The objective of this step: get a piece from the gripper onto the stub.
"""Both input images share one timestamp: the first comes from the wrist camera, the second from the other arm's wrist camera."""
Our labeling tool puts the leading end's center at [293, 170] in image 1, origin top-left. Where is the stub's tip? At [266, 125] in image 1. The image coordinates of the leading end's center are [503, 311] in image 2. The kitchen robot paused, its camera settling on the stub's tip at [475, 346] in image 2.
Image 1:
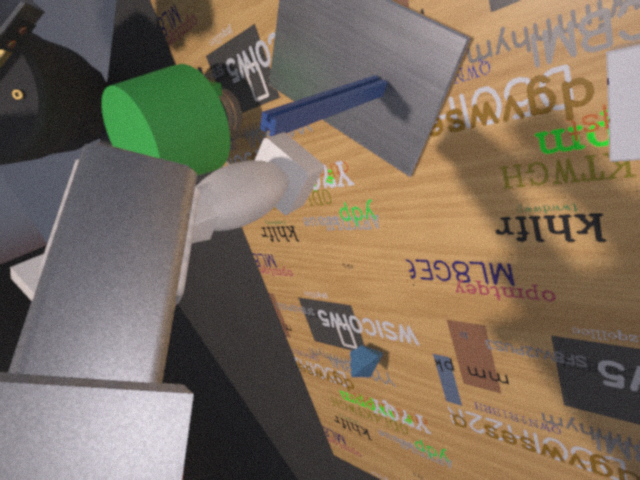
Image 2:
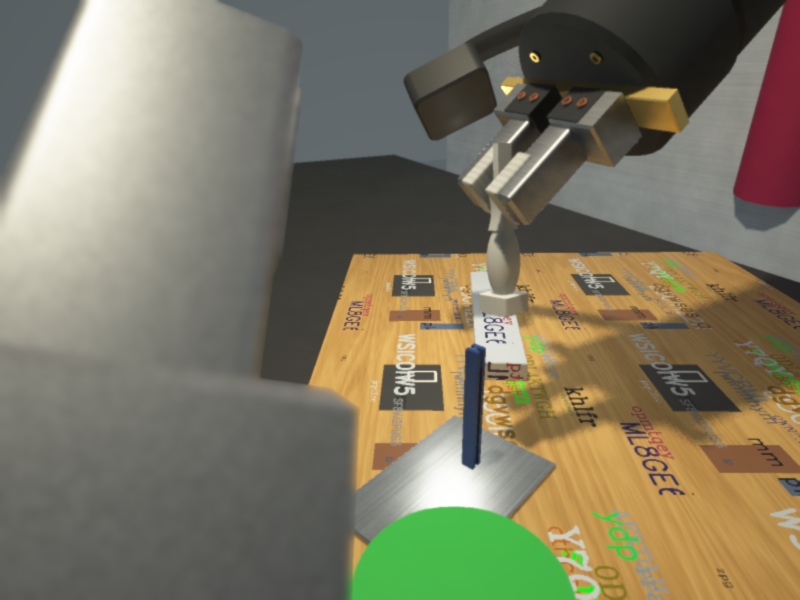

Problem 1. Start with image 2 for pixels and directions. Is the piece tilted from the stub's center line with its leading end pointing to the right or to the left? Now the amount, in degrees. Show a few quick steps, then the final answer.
Leading end at [503, 311]
50 mm back along its center line: [502, 194]
If it were straight, that would be at [511, 197]
The difference has a component of 8.2 px to the left
At about 2.5 px/mm, that's 8.2 / 2.5 = 3.3 mm
Its tail end leans asin(3.3 / 50) = 4° that way, so its leading end points to the right
Answer: right, 4 deg
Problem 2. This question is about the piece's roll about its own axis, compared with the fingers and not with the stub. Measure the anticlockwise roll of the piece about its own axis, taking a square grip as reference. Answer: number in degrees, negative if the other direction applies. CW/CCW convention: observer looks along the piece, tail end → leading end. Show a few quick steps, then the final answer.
Across its leading end, its midline runs from [490, 308] to [518, 314]
Square in the fingers, that would run from [493, 308] to [515, 314]
So it's rolled about 12° anticlockwise
Answer: 12
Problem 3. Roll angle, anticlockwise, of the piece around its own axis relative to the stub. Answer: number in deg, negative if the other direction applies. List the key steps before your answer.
Across its leading end, its midline runs from [490, 308] to [518, 314]
Matched to the stub, that would run from [488, 309] to [519, 313]
So it's rolled about 9° clockwise
Answer: -9
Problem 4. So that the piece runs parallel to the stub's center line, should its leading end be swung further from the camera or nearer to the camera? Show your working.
If it were straight, the piece would be seen about 65° from end-on
It's seen about 76° from end-on
Its tail end leans 76 - 65 = 11° further from the camera, so its leading end points nearer to the camera
Answer: further
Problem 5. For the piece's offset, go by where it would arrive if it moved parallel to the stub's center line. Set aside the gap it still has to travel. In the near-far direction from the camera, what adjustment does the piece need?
Move it nearer the camera.
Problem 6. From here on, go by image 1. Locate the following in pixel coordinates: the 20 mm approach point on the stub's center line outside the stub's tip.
[213, 144]
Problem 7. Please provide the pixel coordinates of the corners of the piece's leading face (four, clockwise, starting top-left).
[283, 130], [326, 165], [303, 207], [264, 173]
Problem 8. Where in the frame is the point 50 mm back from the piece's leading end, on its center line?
[141, 238]
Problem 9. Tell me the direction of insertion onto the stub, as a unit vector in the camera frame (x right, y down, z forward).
[0.66, -0.43, 0.62]
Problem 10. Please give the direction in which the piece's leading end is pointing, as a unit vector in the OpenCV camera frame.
[0.53, -0.39, 0.76]
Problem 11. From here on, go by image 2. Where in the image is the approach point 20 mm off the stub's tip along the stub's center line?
[477, 302]
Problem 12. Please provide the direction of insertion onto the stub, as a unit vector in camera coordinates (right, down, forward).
[0.02, 0.92, 0.39]
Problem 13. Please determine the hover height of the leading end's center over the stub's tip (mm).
8.8 mm
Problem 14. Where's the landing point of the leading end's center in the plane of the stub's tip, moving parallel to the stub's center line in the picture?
[502, 329]
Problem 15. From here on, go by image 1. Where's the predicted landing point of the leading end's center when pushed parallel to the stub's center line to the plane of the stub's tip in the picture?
[314, 160]
